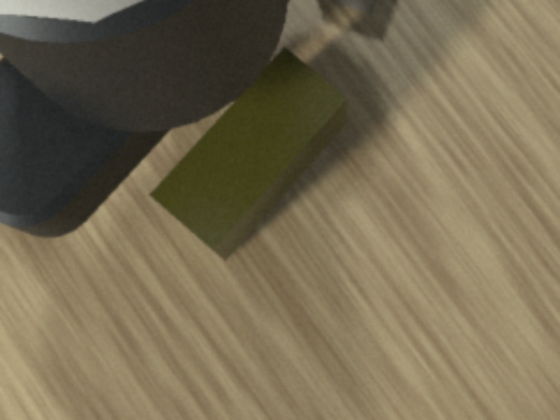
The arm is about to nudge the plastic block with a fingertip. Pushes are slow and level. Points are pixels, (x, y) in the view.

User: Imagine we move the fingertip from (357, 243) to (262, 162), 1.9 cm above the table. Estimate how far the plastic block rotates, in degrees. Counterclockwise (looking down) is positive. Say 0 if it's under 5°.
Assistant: 0
